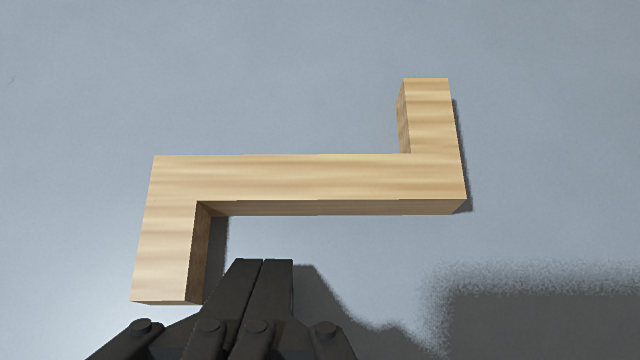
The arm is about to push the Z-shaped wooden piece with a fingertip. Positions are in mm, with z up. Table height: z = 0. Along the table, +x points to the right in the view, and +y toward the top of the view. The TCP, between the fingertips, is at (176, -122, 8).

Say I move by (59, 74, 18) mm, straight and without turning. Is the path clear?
No
